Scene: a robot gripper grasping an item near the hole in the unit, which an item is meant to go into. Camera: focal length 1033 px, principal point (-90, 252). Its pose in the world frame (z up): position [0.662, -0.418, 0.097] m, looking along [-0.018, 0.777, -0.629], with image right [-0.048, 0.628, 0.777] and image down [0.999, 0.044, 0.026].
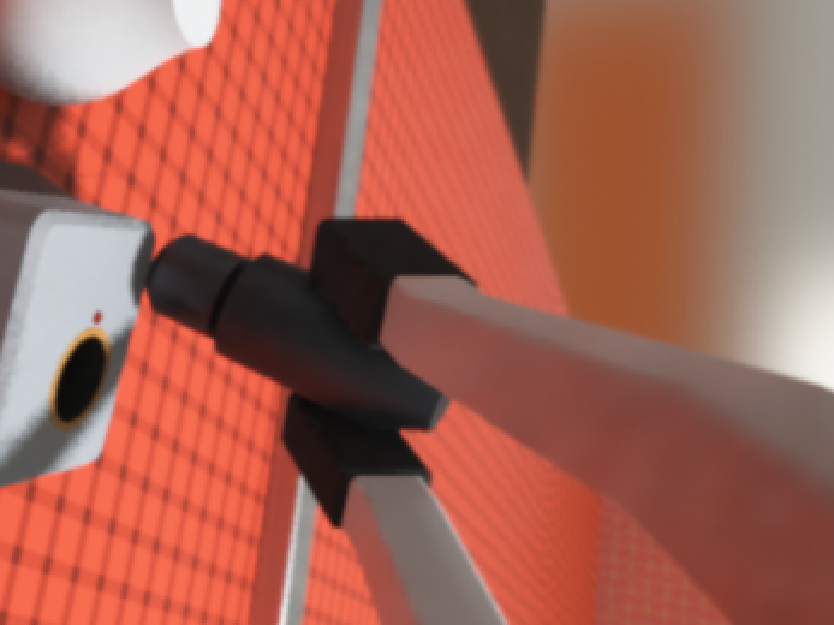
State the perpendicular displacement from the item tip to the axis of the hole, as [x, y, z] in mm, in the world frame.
[17.7, -12.9, -4.3]

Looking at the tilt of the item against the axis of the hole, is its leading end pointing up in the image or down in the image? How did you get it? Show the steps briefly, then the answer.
Leading end at (162, 268)
30 mm back along its center line: (348, 351)
If it were straight, that would be at (356, 327)
The difference has a component of 24.0 px down in the image
At about 7.19 px/mm, that's 24.0 / 7.19 = 3.3 mm
Its tail end leans asin(3.3 / 30) = 6° that way, so its leading end points up in the image
Answer: Up

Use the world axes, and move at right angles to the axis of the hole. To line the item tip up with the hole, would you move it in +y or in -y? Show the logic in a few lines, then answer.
Move down in the image ≈ 20.1 mm, along [0.96, -0.16, -0.24]
Move away from the camera ≈ -9.8 mm, along [0.16, 0.99, -0.04]
y: 20.1 × -0.16 + -9.8 × 0.99 = -12.9 mm
Answer: -y

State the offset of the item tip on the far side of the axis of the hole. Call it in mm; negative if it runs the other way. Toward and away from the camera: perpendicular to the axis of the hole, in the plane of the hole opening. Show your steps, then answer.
Leading end at (162, 268), hole at (80, 379)
Gap along the axis ≈ 2.0 mm
Pushed straight in, it lands at (150, 264)
Its miss has a component of 28.3 px away from the camera
Scale that way ≈ 2.9 px/mm
Offset = 28.3 / 2.9 = 9.8 mm
Answer: 9.8

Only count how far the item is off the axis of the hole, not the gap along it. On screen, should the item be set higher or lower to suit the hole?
lower

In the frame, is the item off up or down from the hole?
up

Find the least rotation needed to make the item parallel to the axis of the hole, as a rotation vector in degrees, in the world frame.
[2, -7, 0]

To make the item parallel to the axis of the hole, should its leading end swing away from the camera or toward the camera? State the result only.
Away

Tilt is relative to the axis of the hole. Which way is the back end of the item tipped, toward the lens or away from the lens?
Away from the lens
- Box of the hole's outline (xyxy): [54, 335, 105, 422]
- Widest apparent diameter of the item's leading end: 61 px
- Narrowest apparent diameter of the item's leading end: 23 px
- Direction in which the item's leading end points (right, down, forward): [-0.73, -0.38, 0.57]
